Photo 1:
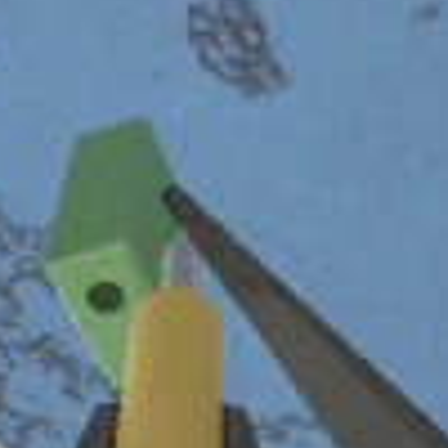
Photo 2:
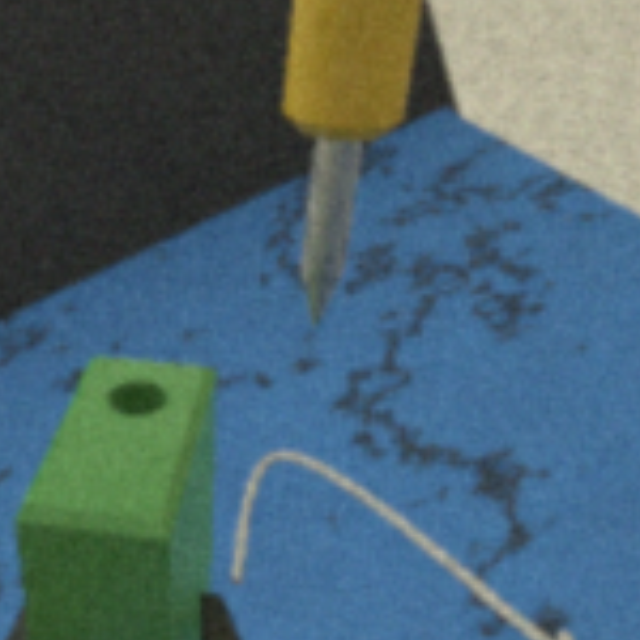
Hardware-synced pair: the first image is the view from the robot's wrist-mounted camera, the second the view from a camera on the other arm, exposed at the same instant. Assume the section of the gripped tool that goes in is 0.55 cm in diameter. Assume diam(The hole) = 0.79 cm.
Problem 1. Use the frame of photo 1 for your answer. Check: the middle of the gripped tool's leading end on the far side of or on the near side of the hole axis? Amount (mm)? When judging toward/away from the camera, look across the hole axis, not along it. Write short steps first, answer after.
Photo 1: tip at [182, 229], hole at [106, 298]
Photo 2: tip at [315, 325], hole at [137, 398]
Let g be the gap along the axis, d the offset away from photo 1's camera, and s the offset to the right in photo 1
s ≈ 12.4 mm
In photo 1 it looks -13.9 mm out along the axis: 0.64 g + 0.77 d - 0.04 s = -13.9
In photo 2 it looks 8.9 mm out along the axis: 0.83 g - 0.42 d - 0.36 s = 8.9
Solving: g = 5.1 mm, d = -21.7 mm
So: 21.7 mm to the near side
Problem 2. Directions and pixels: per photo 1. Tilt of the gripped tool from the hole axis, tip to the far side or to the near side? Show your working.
Tip at [182, 229]
50 mm back along its center line: [170, 423]
If it were straight, that would be at [166, 443]
The difference has a component of 19.9 px to the near side
At about 5.24 px/mm, that's 19.9 / 5.24 = 3.8 mm
Its rear end leans asin(3.8 / 50) = 4° that way, so its tip points to the far side
So: Far side
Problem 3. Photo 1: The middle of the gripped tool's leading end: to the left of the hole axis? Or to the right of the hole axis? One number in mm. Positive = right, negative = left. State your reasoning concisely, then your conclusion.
Tip at [182, 229], hole at [106, 298]
Gap along the axis ≈ 5.1 mm
Pushed straight in, it lands at [184, 213]
Its miss has a component of 66.9 px right
Scale that way ≈ 5.4 px/mm
Offset = 66.9 / 5.4 = 12.4 mm
So: 12.4
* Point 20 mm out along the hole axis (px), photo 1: [94, 370]
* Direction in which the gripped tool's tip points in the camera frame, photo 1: [0.01, -0.49, 0.87]
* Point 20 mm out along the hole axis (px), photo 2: [133, 254]
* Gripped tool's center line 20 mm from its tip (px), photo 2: [334, 177]
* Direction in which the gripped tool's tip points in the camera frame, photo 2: [-0.03, 0.86, 0.51]
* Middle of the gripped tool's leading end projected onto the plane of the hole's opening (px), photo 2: [312, 358]
